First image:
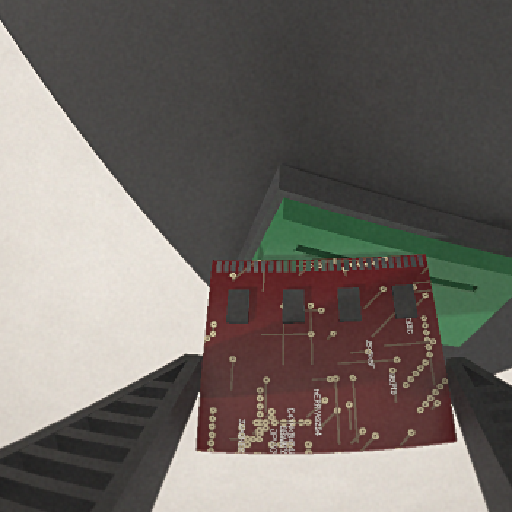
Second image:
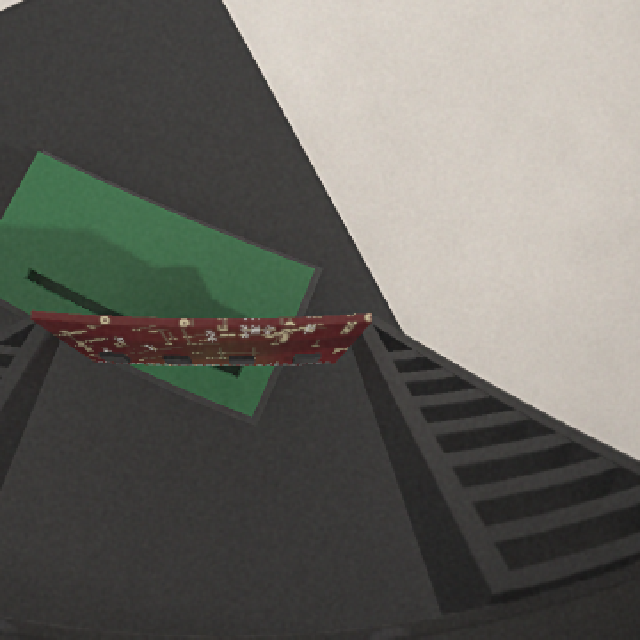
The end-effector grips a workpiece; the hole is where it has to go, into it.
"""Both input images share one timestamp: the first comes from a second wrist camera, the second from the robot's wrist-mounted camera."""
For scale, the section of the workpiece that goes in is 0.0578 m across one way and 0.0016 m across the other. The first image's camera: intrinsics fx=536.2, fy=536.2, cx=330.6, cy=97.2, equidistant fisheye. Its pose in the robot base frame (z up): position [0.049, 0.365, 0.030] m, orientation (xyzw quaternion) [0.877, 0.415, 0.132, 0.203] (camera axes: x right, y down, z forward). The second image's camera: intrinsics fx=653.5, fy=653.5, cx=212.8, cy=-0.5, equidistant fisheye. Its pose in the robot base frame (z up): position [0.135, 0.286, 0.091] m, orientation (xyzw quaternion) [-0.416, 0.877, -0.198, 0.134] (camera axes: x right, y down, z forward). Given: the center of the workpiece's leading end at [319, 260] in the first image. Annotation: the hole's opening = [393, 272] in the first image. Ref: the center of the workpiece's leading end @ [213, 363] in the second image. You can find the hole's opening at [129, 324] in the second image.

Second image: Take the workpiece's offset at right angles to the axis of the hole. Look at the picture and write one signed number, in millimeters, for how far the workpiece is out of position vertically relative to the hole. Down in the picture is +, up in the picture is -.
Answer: +9.7 mm
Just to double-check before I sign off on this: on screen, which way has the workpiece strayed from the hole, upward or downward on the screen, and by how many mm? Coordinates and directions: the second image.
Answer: Downward, 9.7 mm
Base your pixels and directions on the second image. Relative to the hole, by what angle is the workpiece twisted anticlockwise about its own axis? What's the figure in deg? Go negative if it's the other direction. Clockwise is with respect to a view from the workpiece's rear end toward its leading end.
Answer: 23
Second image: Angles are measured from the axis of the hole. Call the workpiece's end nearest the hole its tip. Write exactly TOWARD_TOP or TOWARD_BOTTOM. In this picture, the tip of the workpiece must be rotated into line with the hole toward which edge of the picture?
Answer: TOWARD_TOP
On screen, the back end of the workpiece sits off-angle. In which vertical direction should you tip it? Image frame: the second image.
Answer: Down
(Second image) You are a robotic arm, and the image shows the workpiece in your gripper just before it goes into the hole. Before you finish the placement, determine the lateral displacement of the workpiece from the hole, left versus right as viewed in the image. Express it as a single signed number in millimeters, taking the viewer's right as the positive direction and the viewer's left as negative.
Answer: +21.0 mm
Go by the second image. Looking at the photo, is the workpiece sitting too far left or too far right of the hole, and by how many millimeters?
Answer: Too far right, 21.0 mm
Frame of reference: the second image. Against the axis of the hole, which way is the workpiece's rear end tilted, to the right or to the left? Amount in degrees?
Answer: Left, 1°
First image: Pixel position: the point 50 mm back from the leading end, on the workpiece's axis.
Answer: [326, 442]
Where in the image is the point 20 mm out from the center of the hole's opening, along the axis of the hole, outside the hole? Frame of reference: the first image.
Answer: [401, 330]
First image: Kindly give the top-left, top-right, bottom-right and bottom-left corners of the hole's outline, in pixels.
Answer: [298, 245], [478, 287], [474, 292], [295, 251]
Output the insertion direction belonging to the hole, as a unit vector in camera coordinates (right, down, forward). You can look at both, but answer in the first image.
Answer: [-0.03, -0.54, 0.84]
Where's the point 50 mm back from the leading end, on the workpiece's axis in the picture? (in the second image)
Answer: [199, 325]
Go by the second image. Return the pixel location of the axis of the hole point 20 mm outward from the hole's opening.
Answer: [115, 318]
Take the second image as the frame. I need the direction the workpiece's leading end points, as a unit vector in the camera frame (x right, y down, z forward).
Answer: [0.05, 0.64, 0.77]
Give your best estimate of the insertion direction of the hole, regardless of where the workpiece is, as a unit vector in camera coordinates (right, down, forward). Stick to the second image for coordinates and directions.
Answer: [0.04, 0.53, 0.85]
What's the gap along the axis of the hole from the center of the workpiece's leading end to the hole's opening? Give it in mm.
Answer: 2.5 mm
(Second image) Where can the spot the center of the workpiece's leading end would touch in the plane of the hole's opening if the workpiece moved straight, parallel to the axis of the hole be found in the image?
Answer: [214, 363]
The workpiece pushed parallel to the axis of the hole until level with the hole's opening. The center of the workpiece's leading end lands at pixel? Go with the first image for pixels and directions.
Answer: [319, 253]
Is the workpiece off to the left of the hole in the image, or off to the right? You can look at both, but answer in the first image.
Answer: It's off to the left.
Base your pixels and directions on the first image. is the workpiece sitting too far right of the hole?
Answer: no
